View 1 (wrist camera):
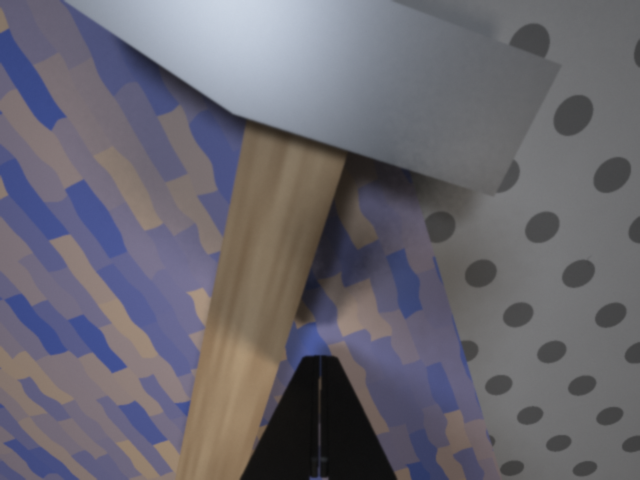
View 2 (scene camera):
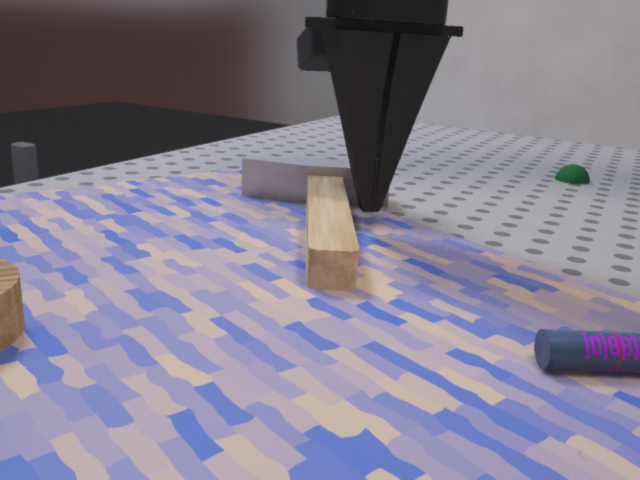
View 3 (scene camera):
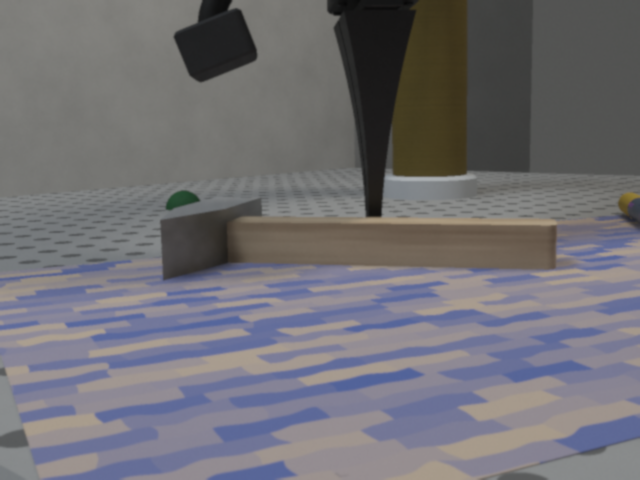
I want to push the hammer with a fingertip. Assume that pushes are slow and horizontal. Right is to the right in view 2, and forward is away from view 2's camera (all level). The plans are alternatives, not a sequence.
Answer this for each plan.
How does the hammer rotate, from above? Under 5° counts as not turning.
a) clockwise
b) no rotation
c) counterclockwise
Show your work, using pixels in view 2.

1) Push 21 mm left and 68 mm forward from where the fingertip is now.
Center of mass: (328, 184)
Path: (369, 211) to (333, 183)
Looking along the push, its line passes 1 mm right of the center of mass.
The fingertip meets that side 74° from head-on, so it slides along it, and the force ends up left of the center of mass.
That turns it clockwise.
Answer: a

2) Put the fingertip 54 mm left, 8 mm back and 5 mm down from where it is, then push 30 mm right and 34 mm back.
Center of mass: (328, 184)
Path: (283, 218) to (332, 238)
Looking along the push, its line passes 77 mm right of the center of mass.
Pushing on the right turns it counterclockwise.
Answer: c

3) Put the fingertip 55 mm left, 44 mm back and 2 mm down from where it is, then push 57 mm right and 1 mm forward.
Center of mass: (328, 184)
Path: (278, 229) to (378, 234)
Looking along the push, its line passes 118 mm right of the center of mass.
Pushing on the right turns it counterclockwise.
Answer: c

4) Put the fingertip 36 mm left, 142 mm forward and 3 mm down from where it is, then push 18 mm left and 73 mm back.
Center of mass: (328, 184)
Path: (314, 165) to (289, 184)
Looking along the push, its line passes 27 mm right of the center of mass.
Pushing on the right turns it counterclockwise.
Answer: c

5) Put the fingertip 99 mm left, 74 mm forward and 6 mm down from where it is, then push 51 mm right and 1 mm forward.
Center of mass: (328, 184)
Path: (228, 184) to (297, 187)
Looking along the push, its line passes 1 mm left of the center of mass.
The fingertip meets that side 74° from head-on, so it slides along it, and the force ends up left of the center of mass.
That turns it clockwise.
Answer: a

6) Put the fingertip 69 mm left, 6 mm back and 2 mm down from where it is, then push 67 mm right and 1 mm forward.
Center of mass: (328, 184)
Path: (258, 211) to (366, 216)
Looking along the push, its line passes 81 mm right of the center of mass.
Pushing on the right turns it counterclockwise.
Answer: c
